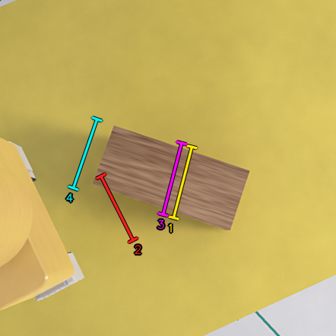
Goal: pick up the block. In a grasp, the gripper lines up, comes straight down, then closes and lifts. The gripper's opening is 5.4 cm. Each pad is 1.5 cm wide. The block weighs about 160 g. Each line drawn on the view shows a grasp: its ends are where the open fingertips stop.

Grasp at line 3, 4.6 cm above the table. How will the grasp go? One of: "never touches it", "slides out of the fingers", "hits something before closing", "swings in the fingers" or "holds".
holds
